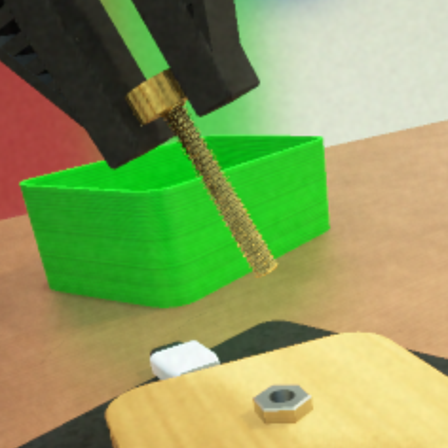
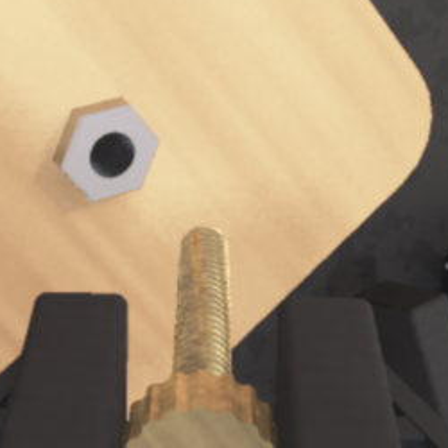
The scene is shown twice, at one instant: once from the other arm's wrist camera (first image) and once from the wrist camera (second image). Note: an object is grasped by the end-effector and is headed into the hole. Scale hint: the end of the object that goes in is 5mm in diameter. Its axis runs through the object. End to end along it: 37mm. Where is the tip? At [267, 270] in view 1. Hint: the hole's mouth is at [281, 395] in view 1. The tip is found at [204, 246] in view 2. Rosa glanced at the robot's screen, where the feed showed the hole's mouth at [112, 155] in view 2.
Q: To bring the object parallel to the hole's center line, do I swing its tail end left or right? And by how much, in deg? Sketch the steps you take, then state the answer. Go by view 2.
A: Tip at [204, 246]
30 mm back along its center line: [200, 427]
If it were straight, that would be at [355, 398]
The difference has a component of 144.5 px left
At about 11.91 px/mm, that's 144.5 / 11.91 = 12.1 mm
Its tail end leans asin(12.1 / 30) = 24° that way, so its tip points right
Answer: 24 degrees right
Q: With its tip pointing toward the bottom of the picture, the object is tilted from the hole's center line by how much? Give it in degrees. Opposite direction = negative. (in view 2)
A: -2
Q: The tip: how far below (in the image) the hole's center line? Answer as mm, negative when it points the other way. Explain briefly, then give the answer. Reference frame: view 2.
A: Tip at [204, 246], hole at [112, 155]
Gap along the axis ≈ 26.8 mm
Pushed straight in, it lands at [112, 154]
Its miss has a component of 0.6 px toward the top of the picture
Scale that way ≈ 8.18 px/mm
Offset = 0.6 / 8.18 = 0.1 mm
Answer: -0.1
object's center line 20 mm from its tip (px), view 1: [209, 172]
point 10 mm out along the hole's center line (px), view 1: [276, 352]
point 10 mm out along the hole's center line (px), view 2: [143, 186]
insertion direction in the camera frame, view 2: [-0.41, -0.18, 0.90]
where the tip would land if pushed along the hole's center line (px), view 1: [282, 395]
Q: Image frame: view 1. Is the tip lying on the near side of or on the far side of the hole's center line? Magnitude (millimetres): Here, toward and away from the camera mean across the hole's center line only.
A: 0.1 mm to the far side
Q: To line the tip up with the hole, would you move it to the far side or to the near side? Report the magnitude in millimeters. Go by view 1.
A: 0.1 mm to the near side
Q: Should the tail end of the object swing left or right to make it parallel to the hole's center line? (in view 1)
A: right
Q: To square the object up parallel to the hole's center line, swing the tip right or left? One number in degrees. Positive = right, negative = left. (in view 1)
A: -23
